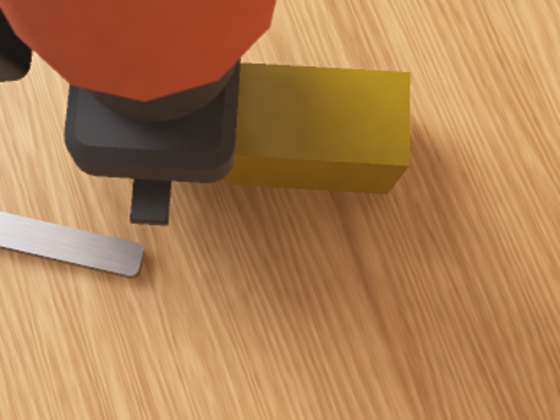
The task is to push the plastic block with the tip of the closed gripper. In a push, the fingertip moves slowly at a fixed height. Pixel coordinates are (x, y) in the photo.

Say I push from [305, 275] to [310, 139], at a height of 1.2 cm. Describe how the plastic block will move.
It slides along with almost no turn.

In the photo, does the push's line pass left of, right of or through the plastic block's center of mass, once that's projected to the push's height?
Through it

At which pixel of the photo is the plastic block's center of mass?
[313, 131]

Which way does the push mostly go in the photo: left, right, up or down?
up
